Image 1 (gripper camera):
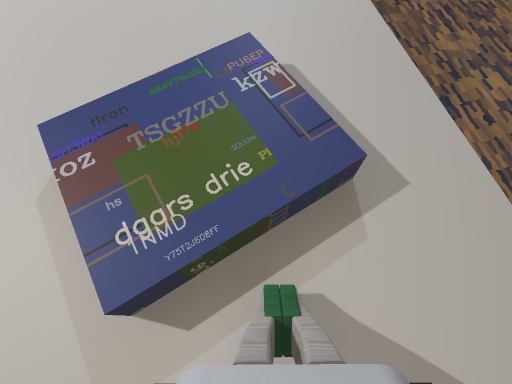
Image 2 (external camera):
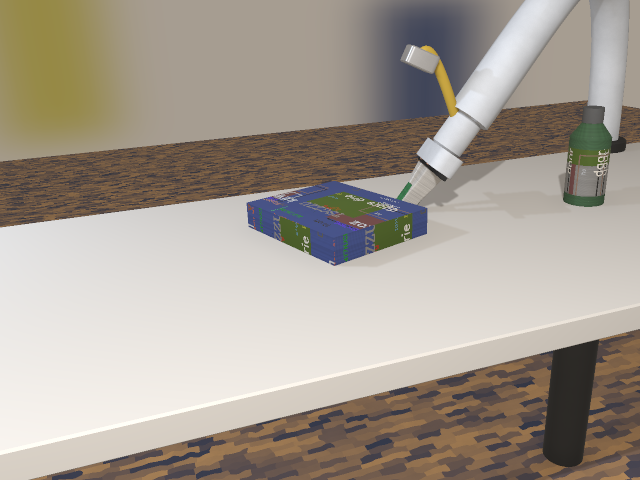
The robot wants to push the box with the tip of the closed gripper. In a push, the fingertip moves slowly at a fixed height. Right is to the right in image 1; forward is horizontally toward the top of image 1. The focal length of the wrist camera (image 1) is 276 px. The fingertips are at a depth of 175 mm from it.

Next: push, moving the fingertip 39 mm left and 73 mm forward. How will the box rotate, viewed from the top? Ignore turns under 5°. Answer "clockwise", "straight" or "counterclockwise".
straight
